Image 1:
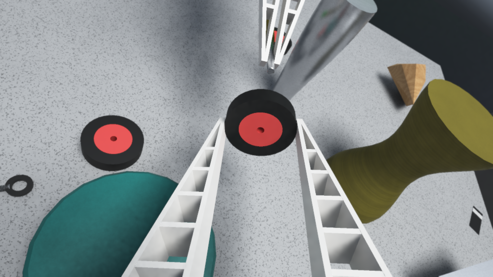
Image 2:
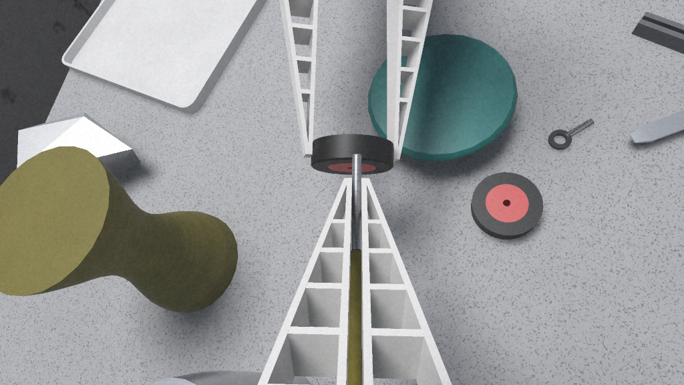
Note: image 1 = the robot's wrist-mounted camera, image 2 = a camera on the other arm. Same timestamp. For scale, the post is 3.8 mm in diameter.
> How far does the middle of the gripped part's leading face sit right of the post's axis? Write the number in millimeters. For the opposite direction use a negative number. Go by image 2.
-2
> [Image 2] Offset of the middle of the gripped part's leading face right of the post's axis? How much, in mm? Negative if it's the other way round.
-2
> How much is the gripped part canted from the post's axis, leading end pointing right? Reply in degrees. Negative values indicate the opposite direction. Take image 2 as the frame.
-1
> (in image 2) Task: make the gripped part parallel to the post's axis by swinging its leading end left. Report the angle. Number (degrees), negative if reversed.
-1
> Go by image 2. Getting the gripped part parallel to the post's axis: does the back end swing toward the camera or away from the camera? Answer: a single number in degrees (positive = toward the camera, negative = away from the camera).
0
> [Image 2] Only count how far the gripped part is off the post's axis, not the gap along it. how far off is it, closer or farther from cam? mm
farther, 30 mm
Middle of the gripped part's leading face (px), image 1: (260, 117)
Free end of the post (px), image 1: (270, 71)
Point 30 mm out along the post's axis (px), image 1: (271, 104)
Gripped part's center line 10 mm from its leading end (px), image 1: (260, 128)
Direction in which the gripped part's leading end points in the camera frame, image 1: [0.06, -0.66, 0.75]
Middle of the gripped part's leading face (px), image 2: (351, 168)
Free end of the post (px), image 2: (356, 154)
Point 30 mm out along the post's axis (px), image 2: (357, 83)
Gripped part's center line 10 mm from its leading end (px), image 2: (352, 147)
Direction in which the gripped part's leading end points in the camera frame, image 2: [-0.02, 0.99, -0.13]
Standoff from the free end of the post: 0 mm
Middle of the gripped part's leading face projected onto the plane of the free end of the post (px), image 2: (351, 168)
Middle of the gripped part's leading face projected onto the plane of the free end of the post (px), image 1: (260, 117)
